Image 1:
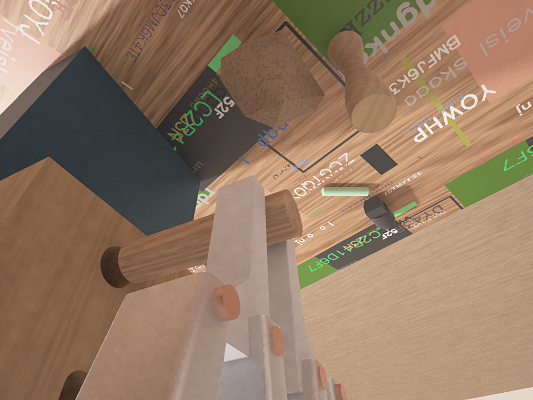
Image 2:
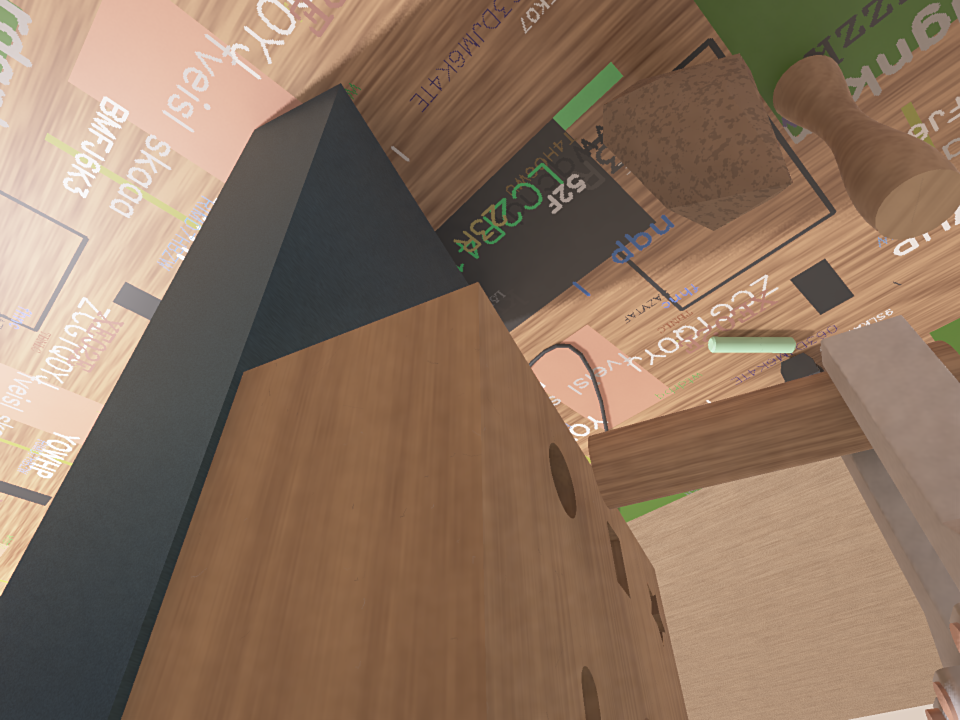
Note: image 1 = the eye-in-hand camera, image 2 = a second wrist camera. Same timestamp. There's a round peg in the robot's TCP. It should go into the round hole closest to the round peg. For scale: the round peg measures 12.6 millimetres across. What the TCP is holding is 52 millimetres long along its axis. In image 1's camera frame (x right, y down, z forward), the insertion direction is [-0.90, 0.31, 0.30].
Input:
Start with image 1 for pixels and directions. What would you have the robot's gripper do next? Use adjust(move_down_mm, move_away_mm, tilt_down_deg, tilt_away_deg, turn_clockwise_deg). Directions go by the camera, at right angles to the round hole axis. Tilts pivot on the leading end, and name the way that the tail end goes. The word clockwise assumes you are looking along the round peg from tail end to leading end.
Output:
adjust(-0.2, 0.2, 0, 0, 0)
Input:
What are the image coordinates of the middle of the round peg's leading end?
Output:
(134, 262)
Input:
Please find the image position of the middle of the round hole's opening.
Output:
(118, 266)
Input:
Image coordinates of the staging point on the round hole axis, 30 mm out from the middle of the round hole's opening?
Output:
(198, 240)
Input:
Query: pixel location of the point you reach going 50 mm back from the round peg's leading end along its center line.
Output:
(285, 215)
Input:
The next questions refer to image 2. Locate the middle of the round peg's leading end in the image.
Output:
(600, 472)
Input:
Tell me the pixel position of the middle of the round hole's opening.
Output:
(563, 479)
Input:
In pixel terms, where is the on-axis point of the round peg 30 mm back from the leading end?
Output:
(788, 424)
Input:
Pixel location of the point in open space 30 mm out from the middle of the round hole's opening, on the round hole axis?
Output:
(742, 433)
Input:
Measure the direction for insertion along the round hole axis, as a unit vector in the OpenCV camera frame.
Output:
[-0.90, 0.31, 0.30]
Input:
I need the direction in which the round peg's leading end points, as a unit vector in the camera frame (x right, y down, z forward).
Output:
[-0.90, 0.30, 0.30]
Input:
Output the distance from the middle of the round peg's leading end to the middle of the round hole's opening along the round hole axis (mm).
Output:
6.6 mm
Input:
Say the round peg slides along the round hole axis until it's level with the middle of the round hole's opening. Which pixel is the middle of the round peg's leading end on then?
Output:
(563, 481)
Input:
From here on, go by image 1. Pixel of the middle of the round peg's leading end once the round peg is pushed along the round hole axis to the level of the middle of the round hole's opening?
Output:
(117, 267)
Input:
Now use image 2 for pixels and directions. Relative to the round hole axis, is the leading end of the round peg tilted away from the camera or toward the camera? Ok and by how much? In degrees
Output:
0°
